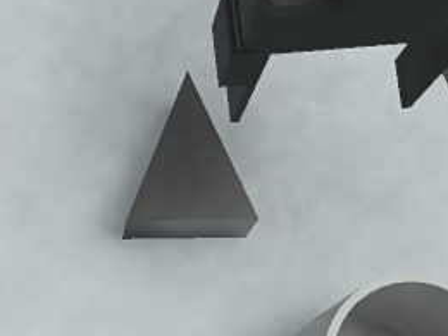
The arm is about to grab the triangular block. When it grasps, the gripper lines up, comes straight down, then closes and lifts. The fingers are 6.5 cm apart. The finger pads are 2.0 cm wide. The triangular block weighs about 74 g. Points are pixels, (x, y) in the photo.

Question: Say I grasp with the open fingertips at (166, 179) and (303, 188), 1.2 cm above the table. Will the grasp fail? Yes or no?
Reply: Yes
